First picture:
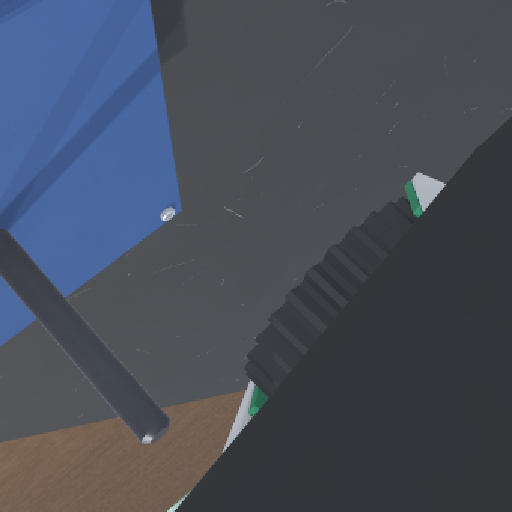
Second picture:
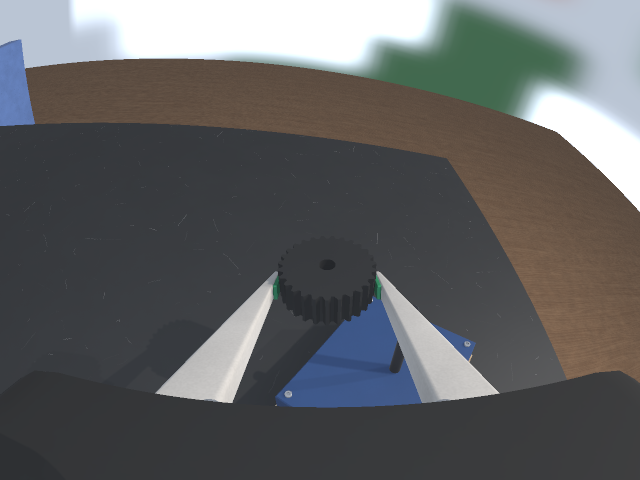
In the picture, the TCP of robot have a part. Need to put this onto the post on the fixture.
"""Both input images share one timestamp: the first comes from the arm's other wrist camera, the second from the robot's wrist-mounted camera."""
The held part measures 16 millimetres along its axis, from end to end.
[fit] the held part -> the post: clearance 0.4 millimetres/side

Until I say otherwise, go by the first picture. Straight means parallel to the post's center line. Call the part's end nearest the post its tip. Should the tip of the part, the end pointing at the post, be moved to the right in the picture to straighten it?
Yes

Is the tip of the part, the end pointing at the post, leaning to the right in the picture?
No

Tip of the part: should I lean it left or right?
Right.

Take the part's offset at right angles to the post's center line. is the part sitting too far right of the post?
yes

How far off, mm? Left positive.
-42 mm

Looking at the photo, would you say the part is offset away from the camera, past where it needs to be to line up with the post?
No
